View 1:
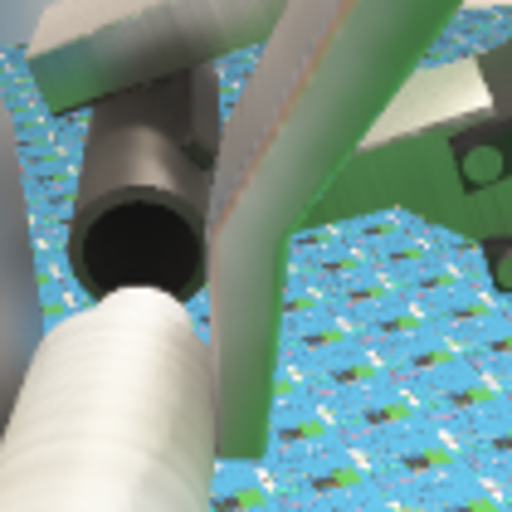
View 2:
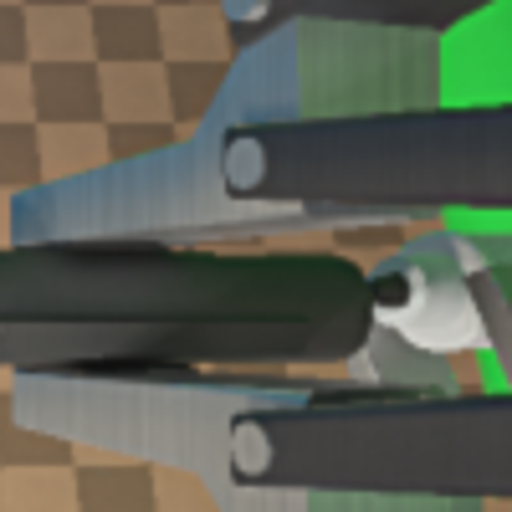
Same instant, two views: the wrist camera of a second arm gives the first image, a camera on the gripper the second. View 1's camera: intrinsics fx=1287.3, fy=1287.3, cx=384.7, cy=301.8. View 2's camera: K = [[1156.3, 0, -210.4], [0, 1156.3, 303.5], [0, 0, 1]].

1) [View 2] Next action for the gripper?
Swing the held pen cap's tail end 7 degrees to the near side, pivoting on its leading end. Move the held pen cap 2.2 mm toward the top of the picture and 0.8 mm to the near side. Then guide it straight on.
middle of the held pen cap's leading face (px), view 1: (141, 253)
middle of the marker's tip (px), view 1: (150, 299)
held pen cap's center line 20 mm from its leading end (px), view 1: (147, 170)
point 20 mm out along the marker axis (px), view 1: (175, 198)
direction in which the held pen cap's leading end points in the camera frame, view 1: [0.13, 0.49, -0.86]
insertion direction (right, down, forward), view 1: [0.02, 0.54, -0.84]
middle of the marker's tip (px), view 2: (367, 291)
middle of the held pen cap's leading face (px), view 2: (333, 308)
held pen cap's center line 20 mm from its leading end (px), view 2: (205, 308)
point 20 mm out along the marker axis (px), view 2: (256, 292)
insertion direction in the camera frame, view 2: [0.90, -0.01, 0.43]
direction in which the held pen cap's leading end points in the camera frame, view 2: [0.95, 0.00, 0.31]
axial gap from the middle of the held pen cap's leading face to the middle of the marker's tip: 5.4 mm
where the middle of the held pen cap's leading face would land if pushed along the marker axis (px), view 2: (362, 308)
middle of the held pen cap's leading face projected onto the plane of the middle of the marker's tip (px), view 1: (133, 283)

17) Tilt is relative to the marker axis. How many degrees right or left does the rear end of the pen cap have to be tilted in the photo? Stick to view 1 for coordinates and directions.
5° right.
